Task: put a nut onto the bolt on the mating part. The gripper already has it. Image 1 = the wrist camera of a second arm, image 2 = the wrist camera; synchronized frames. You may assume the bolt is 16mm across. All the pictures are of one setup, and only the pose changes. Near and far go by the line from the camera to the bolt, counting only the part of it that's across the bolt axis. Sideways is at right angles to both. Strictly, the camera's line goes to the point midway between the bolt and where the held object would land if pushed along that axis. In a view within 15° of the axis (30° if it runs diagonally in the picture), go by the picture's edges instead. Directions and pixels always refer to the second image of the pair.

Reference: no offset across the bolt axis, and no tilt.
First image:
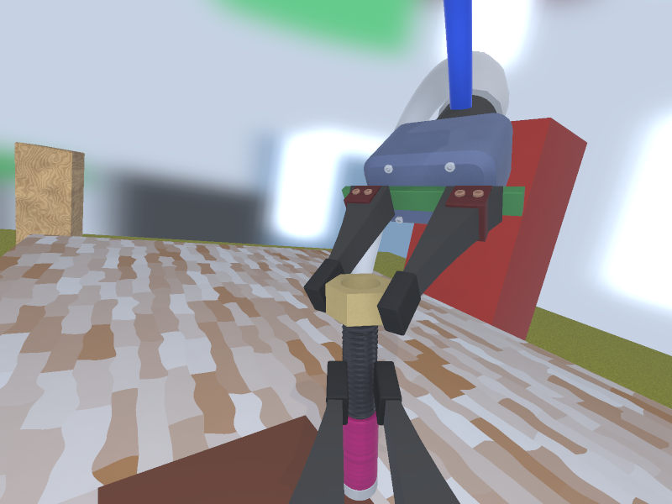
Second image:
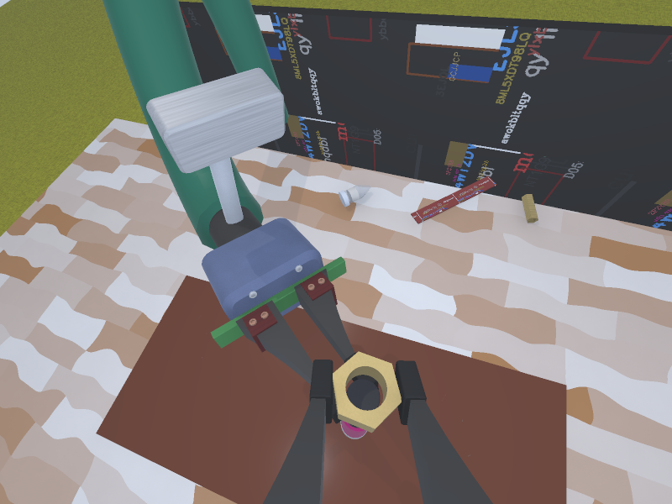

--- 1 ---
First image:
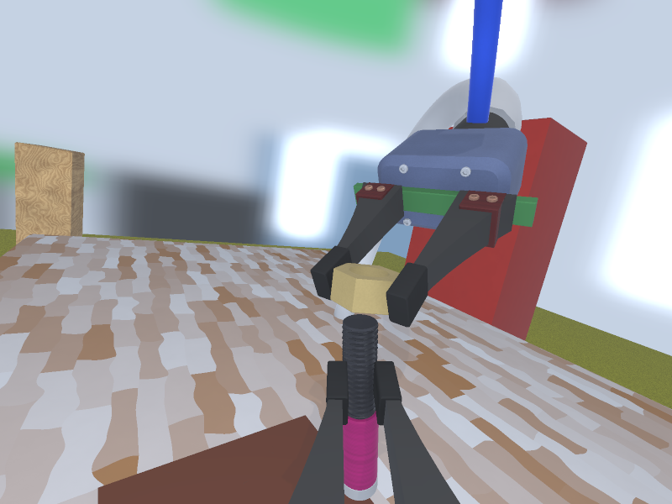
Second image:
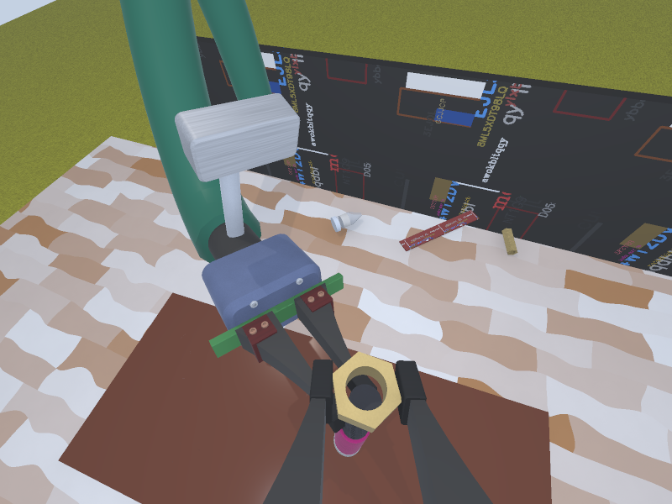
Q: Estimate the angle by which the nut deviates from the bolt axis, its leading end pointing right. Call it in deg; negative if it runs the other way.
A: 0.9

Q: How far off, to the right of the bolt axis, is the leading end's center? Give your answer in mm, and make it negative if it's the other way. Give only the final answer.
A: -1.9

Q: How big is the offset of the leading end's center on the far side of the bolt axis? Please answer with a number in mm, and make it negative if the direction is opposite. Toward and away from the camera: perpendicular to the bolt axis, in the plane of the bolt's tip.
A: -1.1

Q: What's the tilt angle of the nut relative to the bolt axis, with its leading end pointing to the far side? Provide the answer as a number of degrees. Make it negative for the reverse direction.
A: 7.0
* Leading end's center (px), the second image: [363, 394]
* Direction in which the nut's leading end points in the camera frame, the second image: [0.00, 0.59, 0.81]
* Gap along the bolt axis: 9.2 mm

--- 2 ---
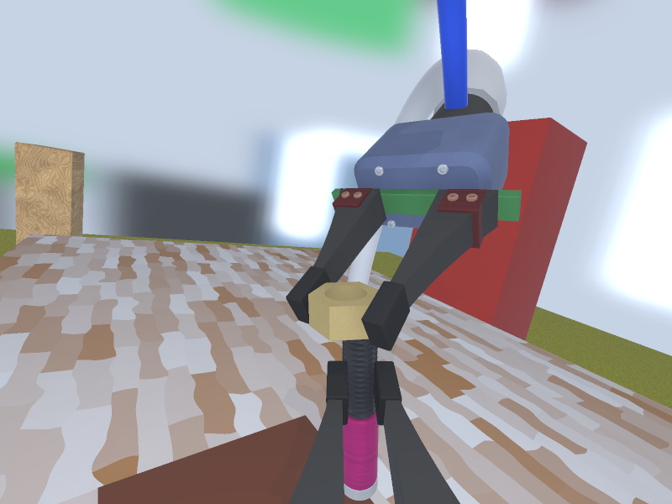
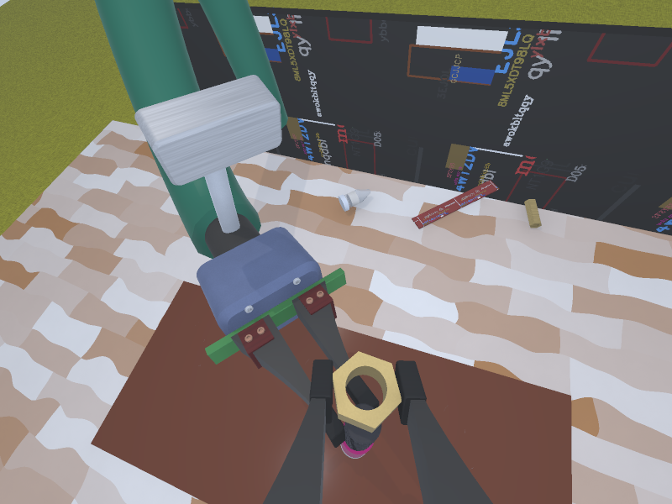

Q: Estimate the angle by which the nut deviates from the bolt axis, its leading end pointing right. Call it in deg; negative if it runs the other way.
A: 0.2

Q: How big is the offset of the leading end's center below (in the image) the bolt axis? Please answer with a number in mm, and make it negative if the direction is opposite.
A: -10.6

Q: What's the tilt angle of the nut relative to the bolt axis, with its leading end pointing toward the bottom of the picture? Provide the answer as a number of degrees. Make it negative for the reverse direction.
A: 0.5
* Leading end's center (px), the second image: [363, 394]
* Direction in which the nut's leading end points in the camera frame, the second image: [0.01, 0.60, 0.80]
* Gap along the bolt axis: 2.8 mm

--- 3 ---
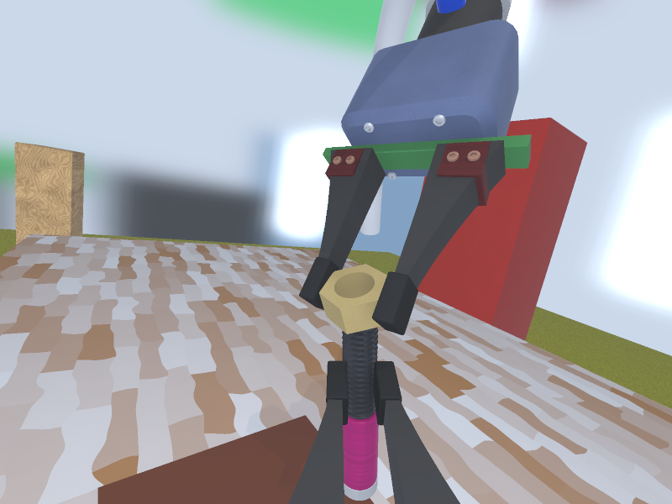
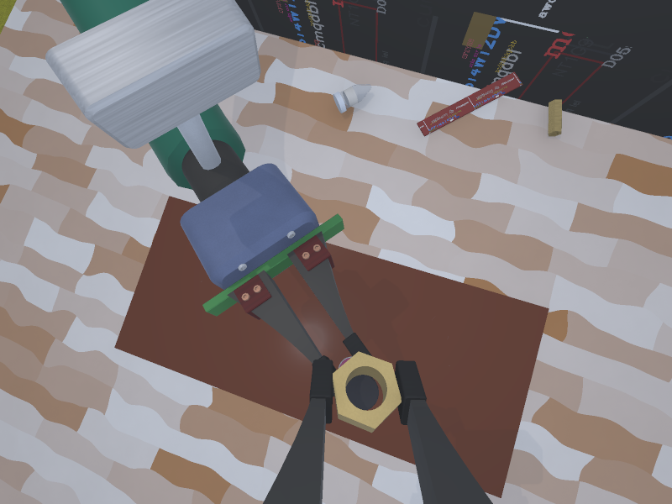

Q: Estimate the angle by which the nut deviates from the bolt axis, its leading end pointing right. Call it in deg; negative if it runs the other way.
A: 0.8

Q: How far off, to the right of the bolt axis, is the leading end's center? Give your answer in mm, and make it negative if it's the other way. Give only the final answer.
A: 0.2

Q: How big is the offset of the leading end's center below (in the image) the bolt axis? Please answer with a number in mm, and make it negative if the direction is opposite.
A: 0.0

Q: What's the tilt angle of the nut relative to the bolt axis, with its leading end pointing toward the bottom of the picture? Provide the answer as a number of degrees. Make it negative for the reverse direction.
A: 21.3
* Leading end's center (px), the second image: [363, 394]
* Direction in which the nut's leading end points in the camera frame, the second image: [0.00, 0.59, 0.81]
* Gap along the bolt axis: 5.6 mm
